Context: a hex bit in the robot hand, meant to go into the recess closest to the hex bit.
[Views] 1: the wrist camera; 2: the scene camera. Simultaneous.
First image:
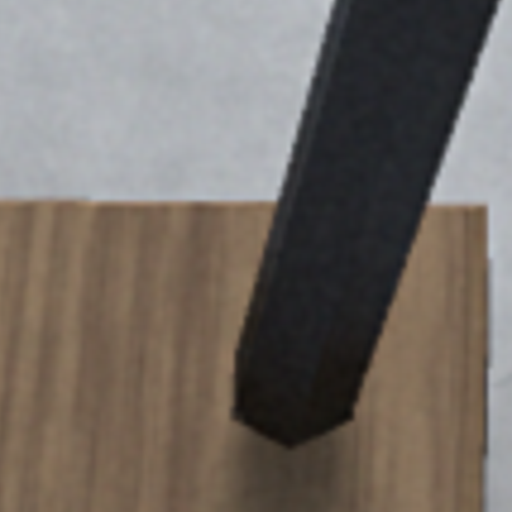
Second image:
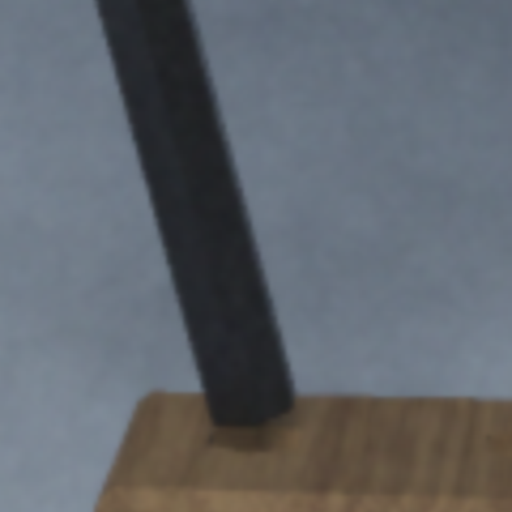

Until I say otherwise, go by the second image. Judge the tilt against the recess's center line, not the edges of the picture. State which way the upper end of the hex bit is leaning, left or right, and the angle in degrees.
Left, 14.1 degrees
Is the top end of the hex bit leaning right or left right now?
Left
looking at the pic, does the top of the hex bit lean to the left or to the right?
left
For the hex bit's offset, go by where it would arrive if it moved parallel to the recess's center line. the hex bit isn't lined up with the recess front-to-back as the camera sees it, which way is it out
back, away from the camera
